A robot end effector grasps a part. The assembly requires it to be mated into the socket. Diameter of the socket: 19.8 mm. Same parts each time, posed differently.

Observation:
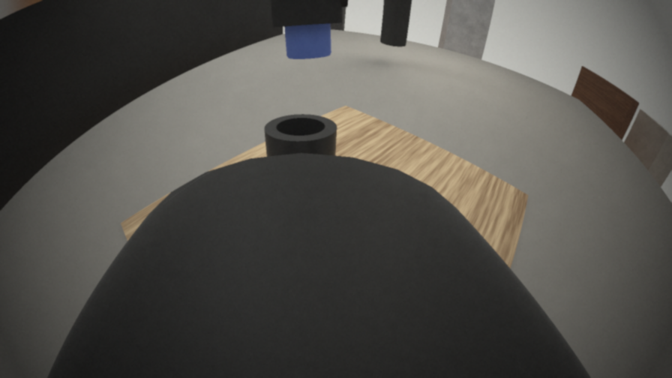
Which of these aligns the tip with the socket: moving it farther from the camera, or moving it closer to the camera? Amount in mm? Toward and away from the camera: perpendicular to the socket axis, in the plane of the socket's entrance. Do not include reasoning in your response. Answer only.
Closer, 6 mm
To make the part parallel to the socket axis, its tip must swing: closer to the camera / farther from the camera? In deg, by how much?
Closer, 2°
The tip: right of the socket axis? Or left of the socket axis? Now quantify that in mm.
Right, 3 mm
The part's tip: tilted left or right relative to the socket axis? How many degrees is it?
Right, 4°
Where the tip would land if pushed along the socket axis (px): (308, 120)
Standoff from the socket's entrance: 28 mm

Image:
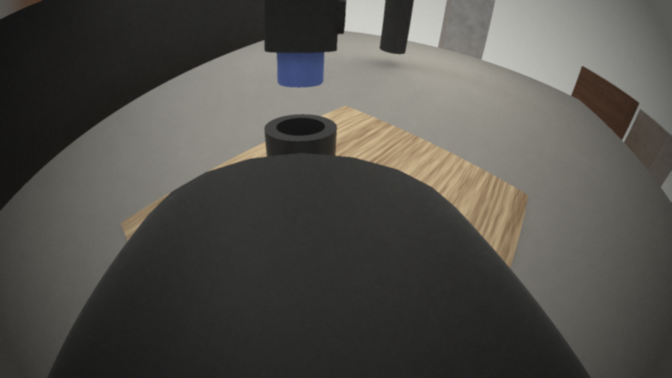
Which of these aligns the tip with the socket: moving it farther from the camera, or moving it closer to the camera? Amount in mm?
0 mm
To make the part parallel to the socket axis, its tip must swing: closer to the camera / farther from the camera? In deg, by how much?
0°
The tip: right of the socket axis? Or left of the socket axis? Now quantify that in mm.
0 mm
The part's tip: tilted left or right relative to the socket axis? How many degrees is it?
0°
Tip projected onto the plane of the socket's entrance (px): (300, 125)
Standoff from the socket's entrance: 18 mm

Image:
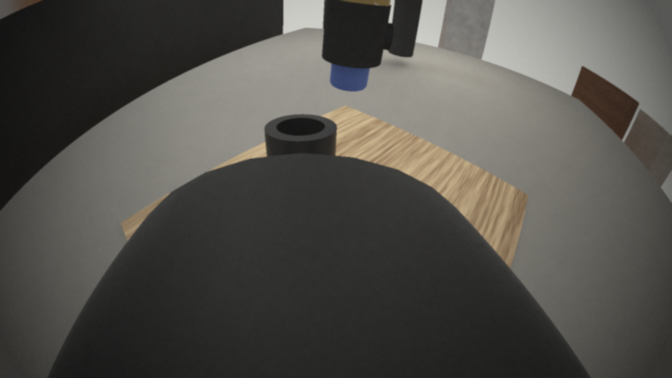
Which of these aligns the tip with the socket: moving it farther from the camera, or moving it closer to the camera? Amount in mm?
Closer, 23 mm
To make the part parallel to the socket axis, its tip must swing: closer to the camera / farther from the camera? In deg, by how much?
Closer, 11°
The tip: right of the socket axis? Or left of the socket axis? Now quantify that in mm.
Right, 20 mm
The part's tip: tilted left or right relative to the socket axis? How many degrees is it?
Left, 2°
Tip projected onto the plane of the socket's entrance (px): (346, 109)
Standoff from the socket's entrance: 13 mm

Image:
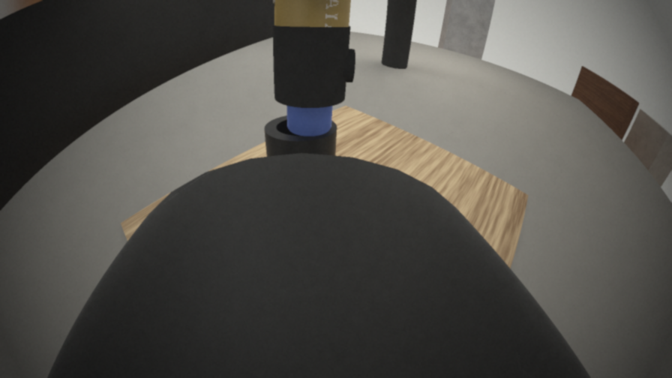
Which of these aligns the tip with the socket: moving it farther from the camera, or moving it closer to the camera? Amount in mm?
Farther, 3 mm
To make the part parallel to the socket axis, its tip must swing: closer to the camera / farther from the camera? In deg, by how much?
Closer, 4°
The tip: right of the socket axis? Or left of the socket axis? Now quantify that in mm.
Right, 3 mm
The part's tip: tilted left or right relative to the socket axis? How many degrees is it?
0°
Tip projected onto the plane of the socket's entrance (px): (309, 128)
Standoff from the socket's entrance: 1 mm

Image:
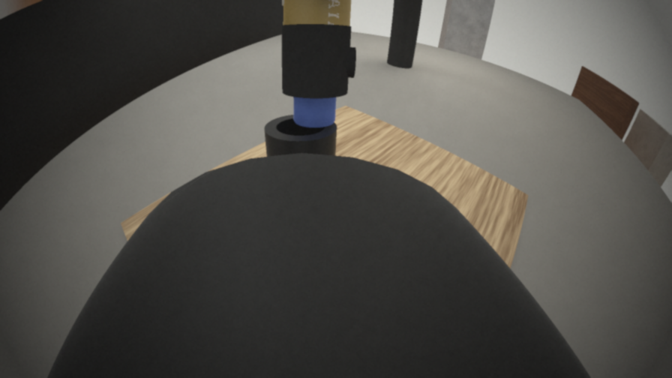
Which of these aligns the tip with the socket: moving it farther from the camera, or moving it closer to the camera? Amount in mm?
Closer, 5 mm
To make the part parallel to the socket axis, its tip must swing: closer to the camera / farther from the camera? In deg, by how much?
Farther, 2°
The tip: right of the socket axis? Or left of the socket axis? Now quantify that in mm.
Right, 6 mm
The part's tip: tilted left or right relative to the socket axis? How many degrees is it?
0°
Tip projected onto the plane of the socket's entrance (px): (314, 121)
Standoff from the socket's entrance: 0 mm

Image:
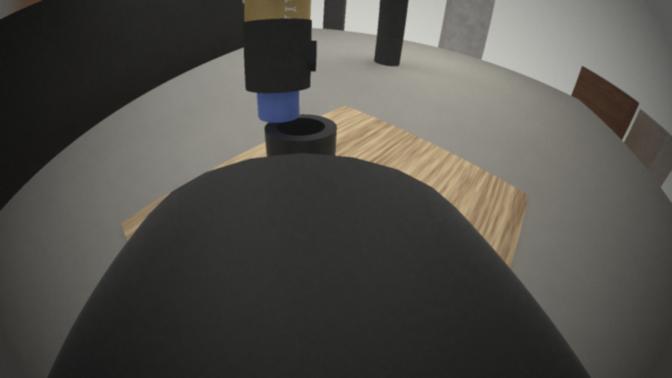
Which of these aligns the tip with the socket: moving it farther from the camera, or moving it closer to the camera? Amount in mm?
Closer, 6 mm
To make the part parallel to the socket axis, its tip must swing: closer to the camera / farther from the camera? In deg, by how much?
Farther, 2°
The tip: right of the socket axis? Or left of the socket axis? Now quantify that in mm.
Left, 9 mm
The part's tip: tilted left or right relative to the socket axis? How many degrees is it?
0°
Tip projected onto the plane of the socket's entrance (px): (279, 121)
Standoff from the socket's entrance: 2 mm

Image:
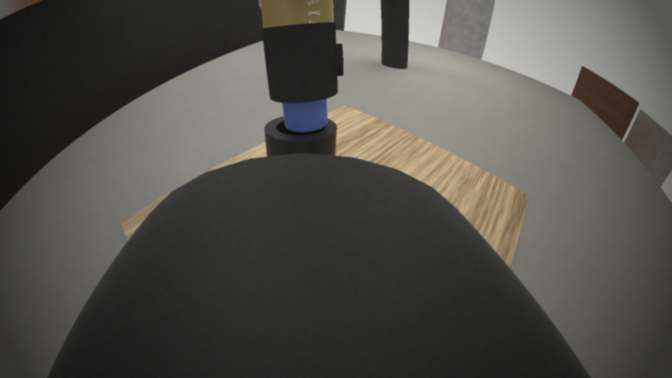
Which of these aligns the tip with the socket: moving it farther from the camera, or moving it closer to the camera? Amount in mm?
0 mm
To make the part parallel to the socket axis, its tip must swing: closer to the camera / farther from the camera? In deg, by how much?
0°
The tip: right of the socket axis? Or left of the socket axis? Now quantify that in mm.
Right, 2 mm
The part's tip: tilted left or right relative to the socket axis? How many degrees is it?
Right, 5°
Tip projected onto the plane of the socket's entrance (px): (306, 125)
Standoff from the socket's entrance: 1 mm

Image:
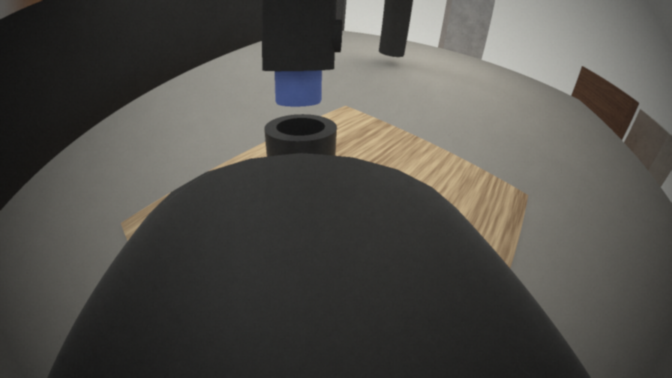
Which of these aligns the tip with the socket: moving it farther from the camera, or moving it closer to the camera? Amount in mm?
Farther, 3 mm
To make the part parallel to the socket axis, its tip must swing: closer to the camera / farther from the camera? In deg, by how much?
Farther, 6°
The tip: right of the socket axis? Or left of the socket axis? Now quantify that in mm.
Left, 1 mm
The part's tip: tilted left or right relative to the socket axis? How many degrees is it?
0°
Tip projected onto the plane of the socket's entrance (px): (298, 128)
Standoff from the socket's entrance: 11 mm
